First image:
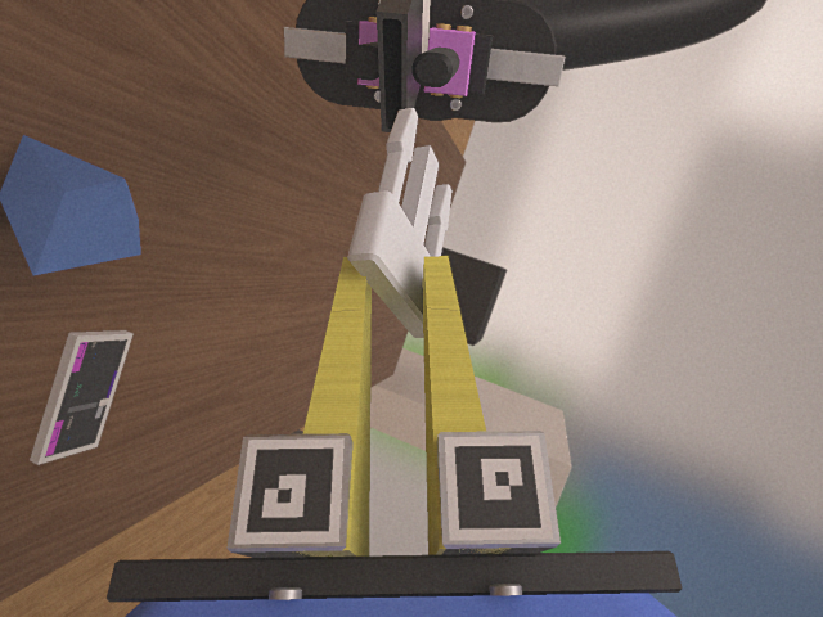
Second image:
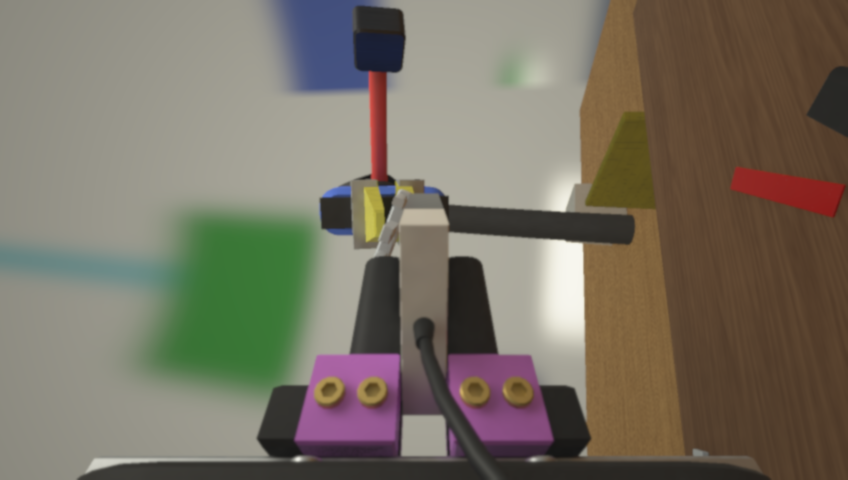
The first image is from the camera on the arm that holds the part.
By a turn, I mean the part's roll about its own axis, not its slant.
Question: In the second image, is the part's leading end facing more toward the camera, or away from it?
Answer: Toward
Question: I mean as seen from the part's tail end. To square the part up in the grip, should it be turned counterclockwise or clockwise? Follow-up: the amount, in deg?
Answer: Clockwise, 22 degrees
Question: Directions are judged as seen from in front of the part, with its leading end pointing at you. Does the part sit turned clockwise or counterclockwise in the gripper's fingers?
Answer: Clockwise
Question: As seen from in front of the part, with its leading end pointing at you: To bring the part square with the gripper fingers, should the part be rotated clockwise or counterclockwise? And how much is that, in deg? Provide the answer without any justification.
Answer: Counterclockwise, 22 degrees
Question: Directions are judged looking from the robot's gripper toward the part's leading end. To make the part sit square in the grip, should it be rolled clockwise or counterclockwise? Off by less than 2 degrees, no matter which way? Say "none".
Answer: Clockwise
